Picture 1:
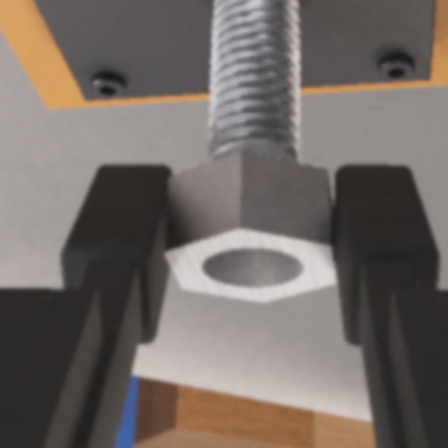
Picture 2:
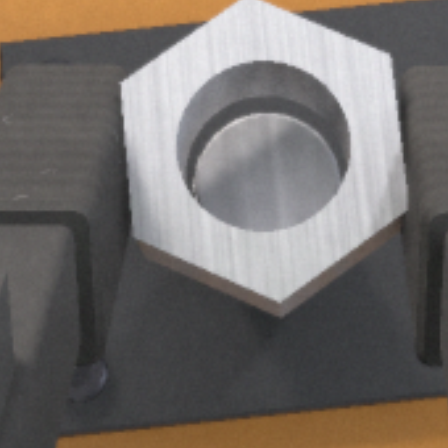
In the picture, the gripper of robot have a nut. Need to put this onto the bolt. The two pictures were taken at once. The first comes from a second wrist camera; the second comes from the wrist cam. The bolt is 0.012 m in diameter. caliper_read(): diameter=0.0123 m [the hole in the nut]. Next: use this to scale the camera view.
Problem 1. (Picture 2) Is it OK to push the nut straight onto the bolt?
Yes. It's lined up and straight, so push it straight on.
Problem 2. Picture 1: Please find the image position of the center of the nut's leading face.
(253, 193)
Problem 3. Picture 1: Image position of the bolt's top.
(254, 166)
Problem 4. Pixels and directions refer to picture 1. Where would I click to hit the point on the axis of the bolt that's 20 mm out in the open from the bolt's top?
(251, 316)
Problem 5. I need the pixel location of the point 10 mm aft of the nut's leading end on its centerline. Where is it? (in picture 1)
(252, 267)
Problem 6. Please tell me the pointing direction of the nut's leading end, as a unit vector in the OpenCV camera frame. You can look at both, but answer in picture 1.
[0.01, -0.89, 0.46]
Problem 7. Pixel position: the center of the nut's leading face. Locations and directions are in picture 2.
(266, 173)
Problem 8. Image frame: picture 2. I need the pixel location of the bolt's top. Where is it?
(267, 183)
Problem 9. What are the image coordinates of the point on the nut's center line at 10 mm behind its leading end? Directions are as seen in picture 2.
(263, 145)
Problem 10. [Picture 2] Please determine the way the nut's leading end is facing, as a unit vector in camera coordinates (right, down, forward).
[0.02, 0.23, 0.97]
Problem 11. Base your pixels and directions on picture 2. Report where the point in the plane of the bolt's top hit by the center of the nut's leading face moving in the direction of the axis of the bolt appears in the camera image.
(267, 182)
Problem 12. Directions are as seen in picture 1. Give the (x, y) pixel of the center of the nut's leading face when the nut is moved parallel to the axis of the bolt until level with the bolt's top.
(254, 166)
